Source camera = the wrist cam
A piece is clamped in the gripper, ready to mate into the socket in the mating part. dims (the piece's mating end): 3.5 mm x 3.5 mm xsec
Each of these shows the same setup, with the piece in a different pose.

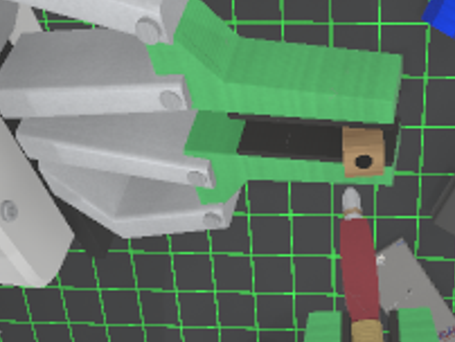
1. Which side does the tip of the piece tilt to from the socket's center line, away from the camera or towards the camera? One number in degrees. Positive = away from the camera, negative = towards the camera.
-5
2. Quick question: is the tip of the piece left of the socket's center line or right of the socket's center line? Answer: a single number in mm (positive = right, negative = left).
-3
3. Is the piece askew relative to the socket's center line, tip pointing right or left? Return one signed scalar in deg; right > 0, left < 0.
-3

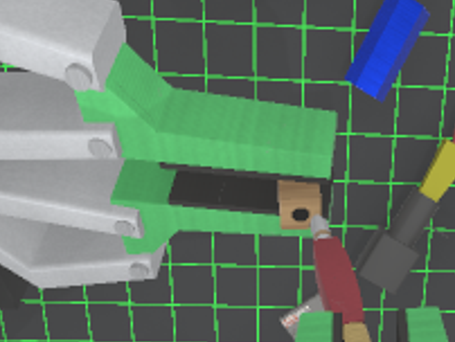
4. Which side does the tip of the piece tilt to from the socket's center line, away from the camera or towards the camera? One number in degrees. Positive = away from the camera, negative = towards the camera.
2
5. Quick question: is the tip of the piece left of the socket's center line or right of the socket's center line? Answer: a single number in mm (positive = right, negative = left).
3
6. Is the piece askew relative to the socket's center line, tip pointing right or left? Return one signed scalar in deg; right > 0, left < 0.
-7

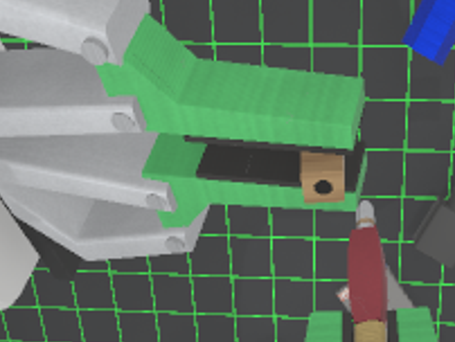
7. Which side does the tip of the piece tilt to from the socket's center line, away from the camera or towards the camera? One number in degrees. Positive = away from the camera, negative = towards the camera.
0
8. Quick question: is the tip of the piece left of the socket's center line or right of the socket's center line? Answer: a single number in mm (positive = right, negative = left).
8
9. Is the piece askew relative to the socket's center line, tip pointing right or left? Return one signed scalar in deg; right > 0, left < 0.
0

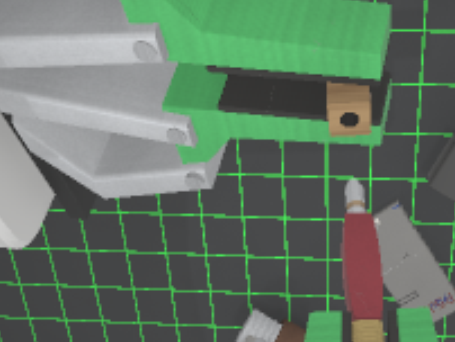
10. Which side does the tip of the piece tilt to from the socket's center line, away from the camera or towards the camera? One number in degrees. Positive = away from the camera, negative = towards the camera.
-6
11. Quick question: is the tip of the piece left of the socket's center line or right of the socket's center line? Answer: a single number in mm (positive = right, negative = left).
0
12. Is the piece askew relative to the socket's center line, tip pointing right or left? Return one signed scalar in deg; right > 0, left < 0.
-3

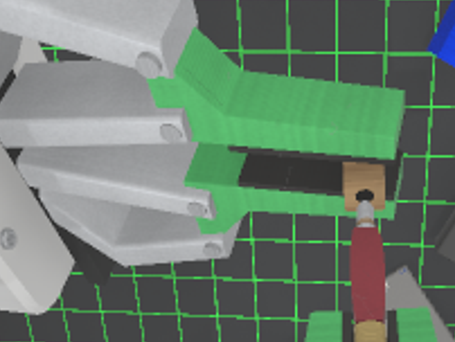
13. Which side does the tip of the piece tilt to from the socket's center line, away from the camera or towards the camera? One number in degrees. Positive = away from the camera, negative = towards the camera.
0
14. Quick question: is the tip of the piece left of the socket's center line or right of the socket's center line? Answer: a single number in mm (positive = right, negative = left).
0
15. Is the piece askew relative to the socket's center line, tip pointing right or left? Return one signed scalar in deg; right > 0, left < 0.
0

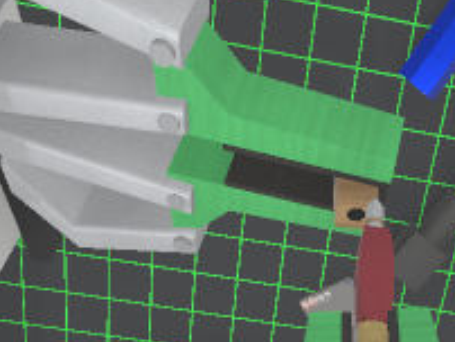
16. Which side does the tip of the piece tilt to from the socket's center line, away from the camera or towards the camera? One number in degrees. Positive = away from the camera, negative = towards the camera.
0
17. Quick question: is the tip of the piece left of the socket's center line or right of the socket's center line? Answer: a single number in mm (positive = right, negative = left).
4
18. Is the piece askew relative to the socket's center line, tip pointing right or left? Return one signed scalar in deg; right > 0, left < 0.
3
